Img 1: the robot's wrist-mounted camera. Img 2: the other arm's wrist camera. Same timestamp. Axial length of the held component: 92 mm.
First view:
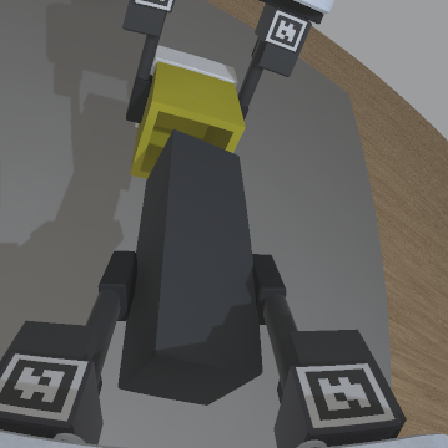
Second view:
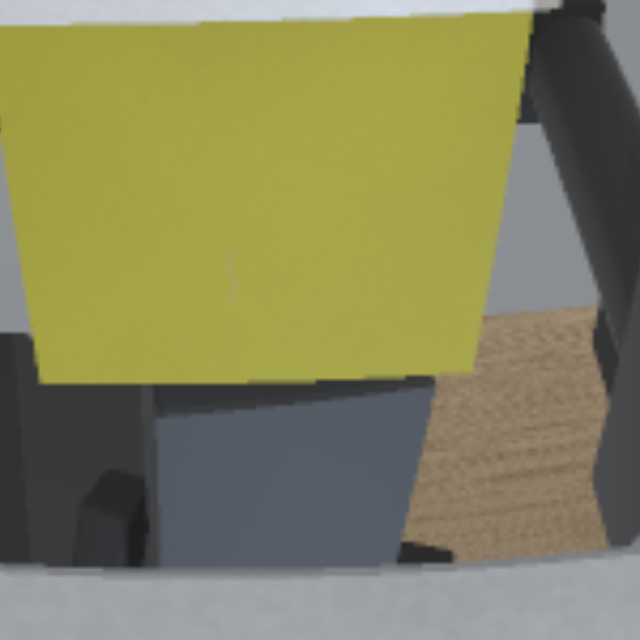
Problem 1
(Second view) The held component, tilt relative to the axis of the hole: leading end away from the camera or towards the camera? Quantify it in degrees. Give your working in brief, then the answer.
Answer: Leading end at (276, 296)
50 mm back along its center line: (259, 529)
If it were straight, that would be at (268, 529)
The difference has a component of 0.2 px towards the camera
At about 6.08 px/mm, that's 0.2 / 6.08 = 0.0 mm
Its tail end leans asin(0.0 / 50) = 0° that way
Answer: 0°
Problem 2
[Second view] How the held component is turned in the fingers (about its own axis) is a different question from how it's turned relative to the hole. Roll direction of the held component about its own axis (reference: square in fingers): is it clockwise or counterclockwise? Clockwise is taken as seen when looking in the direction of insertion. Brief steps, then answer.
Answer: Across its leading end, its midline runs from (149, 307) to (400, 282)
Square in the fingers, that would run from (156, 268) to (400, 322)
So it's rolled about 25° clockwise
Answer: clockwise
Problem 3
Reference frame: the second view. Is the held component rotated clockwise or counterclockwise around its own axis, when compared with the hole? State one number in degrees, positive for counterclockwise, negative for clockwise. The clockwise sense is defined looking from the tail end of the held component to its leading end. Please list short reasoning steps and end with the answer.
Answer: Across its leading end, its midline runs from (149, 307) to (400, 282)
Matched to the hole, that would run from (149, 296) to (402, 292)
So it's rolled about 7° clockwise
Answer: -7
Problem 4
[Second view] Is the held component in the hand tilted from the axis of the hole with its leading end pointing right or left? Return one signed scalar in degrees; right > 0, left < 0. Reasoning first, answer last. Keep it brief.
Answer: Leading end at (276, 296)
50 mm back along its center line: (259, 529)
If it were straight, that would be at (268, 529)
The difference has a component of 9.2 px left
At about 7.43 px/mm, that's 9.2 / 7.43 = 1.2 mm
Its tail end leans asin(1.2 / 50) = 1° that way, so its leading end points right
Answer: 1
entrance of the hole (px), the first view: (184, 151)
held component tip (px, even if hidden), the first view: (191, 167)
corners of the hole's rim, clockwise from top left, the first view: (158, 110), (233, 132), (207, 187), (139, 170)
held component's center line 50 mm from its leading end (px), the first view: (189, 261)
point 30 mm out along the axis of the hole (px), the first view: (185, 197)
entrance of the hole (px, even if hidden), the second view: (251, 230)
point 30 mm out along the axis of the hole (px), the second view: (250, 400)
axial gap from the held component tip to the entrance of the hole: 10.5 mm
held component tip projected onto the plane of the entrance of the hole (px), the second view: (278, 230)
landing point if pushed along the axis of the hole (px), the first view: (191, 153)
